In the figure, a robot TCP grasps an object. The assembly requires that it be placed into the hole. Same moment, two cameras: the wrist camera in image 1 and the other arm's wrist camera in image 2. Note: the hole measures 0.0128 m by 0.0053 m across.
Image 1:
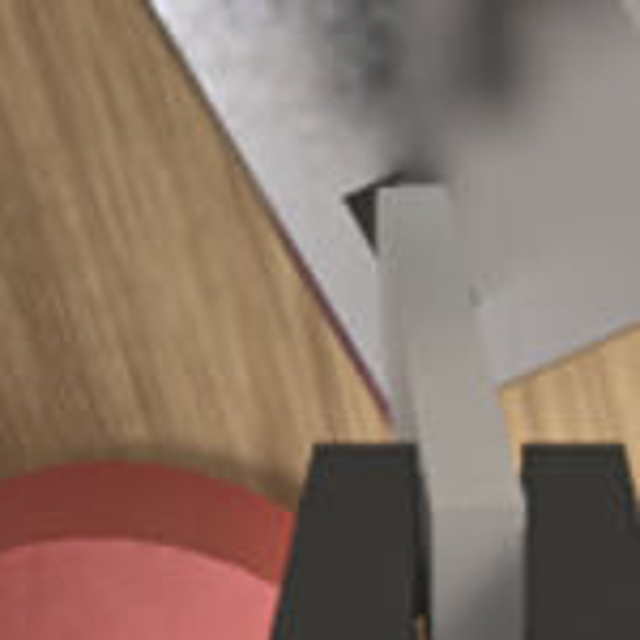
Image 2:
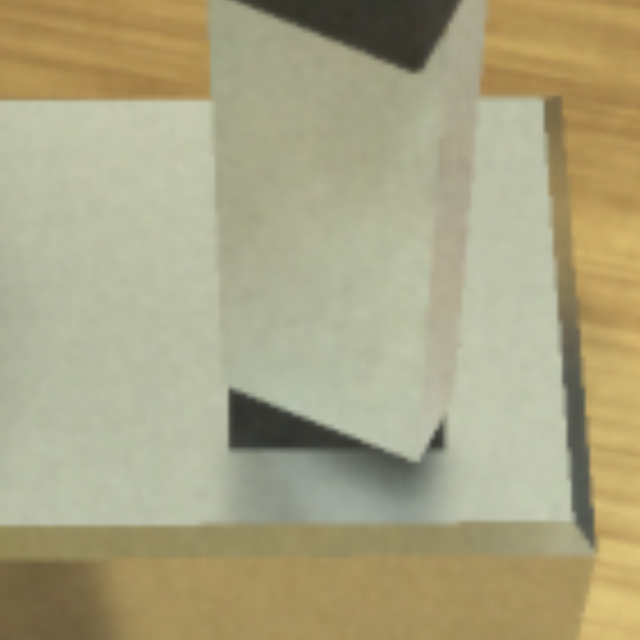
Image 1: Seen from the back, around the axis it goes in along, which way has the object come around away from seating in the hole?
Clockwise

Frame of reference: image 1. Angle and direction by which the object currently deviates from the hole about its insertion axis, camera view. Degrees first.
27° clockwise

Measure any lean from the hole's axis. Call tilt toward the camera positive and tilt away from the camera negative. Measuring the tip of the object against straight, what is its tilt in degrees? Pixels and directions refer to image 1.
-2°

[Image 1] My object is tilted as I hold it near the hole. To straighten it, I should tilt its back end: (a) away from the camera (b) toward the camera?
a

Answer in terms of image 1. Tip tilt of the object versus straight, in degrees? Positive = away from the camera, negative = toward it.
+2°

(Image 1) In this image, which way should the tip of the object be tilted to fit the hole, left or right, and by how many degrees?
Right, 3 degrees

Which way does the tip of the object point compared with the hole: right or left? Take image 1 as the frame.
Left

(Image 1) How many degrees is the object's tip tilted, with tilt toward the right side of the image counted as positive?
-3°
